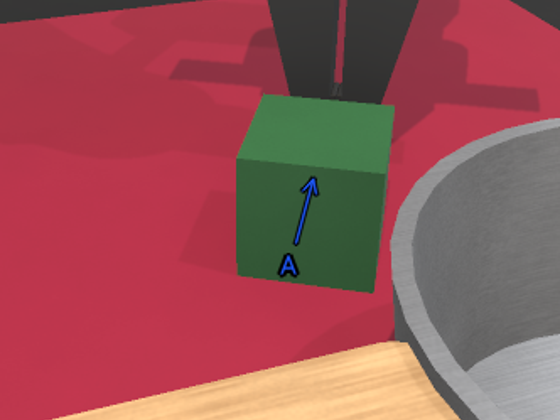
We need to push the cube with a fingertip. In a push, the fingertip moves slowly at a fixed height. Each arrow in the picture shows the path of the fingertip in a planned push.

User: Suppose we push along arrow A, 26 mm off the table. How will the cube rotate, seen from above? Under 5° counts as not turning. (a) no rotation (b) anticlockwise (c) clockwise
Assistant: a

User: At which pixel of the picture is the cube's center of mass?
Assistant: [316, 190]

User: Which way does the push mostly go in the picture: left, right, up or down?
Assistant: up

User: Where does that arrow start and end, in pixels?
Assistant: From [295, 243] to [313, 179]
